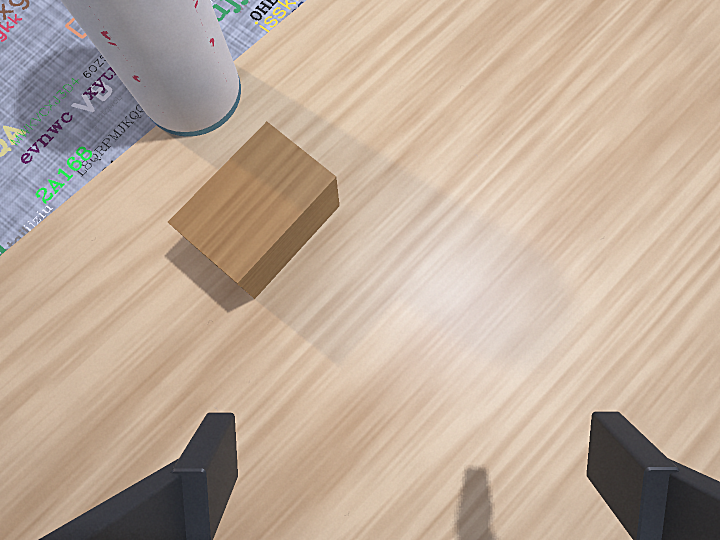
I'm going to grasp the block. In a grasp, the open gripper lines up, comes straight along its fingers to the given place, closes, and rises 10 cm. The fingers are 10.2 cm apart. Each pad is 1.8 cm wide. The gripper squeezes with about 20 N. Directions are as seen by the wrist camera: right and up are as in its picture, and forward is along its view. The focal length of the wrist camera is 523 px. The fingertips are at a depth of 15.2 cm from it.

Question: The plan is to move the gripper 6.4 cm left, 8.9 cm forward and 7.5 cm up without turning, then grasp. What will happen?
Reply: It's held firmly, and lifts cleanly.

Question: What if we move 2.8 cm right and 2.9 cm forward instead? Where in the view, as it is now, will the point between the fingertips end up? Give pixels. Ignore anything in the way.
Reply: [485, 416]

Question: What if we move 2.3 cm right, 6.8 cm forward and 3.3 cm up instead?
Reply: [450, 311]
